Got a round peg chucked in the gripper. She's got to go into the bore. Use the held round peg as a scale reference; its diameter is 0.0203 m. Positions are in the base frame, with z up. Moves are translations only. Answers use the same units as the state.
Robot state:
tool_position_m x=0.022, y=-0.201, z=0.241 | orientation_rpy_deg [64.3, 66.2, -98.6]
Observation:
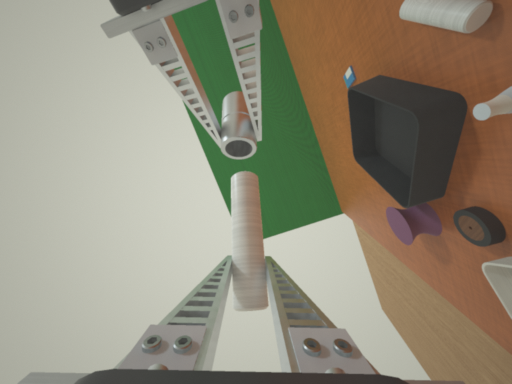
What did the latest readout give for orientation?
[64.3, 66.2, -98.6]

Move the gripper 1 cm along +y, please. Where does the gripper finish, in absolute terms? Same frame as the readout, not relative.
x=0.022, y=-0.191, z=0.241
